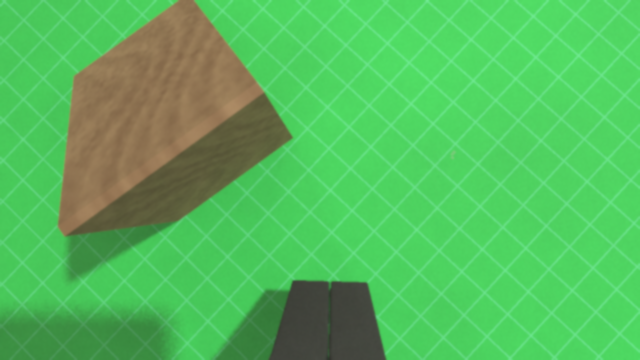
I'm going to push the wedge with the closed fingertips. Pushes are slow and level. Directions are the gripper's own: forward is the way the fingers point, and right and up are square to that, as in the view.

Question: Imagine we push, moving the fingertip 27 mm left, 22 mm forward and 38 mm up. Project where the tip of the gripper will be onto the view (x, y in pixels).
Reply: (227, 137)

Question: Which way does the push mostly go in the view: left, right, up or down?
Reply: up

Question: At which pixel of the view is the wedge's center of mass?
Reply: (177, 116)

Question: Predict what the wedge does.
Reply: It slides, and turns counterclockwise by about 15° (seen from above).
